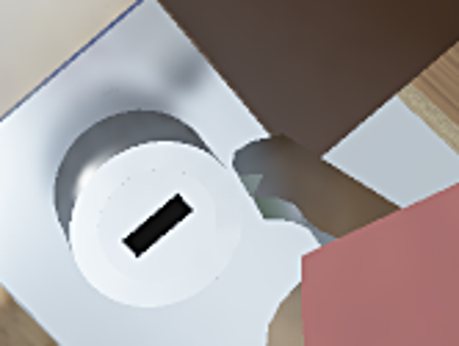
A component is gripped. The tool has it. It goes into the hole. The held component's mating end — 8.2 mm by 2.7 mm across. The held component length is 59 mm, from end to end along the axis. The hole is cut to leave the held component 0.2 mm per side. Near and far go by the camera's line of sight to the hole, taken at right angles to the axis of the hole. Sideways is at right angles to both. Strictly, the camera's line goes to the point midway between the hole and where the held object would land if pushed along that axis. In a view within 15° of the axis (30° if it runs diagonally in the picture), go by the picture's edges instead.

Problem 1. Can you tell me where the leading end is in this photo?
(248, 156)
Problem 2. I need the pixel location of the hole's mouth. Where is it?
(157, 225)
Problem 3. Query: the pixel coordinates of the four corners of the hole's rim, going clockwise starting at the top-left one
(121, 240), (177, 192), (193, 210), (137, 258)
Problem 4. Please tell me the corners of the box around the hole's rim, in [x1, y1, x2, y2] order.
[121, 192, 193, 258]
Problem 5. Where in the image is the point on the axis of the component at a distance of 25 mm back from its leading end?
(340, 224)
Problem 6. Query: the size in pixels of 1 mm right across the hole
8.6
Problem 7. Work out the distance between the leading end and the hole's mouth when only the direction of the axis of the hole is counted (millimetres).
1.5 mm
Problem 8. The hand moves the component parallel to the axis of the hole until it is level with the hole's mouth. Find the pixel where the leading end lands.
(244, 150)
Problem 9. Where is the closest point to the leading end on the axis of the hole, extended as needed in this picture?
(161, 231)
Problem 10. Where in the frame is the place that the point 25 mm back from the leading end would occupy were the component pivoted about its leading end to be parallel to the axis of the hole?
(350, 268)
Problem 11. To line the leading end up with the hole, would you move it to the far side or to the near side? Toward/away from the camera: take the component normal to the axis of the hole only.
Far side
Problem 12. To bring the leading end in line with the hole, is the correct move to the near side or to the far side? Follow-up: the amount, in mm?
Far side, 1.1 mm
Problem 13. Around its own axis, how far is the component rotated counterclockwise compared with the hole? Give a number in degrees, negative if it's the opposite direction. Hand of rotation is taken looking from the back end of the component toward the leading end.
-11
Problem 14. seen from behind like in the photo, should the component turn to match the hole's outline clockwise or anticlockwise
anticlockwise
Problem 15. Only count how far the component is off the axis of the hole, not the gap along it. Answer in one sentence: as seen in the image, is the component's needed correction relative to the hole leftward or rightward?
Its needed correction is leftward.
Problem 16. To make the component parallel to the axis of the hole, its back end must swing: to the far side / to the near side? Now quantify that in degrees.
Far side, 9°
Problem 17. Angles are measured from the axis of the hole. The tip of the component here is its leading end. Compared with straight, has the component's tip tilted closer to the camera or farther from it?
Farther from the camera.
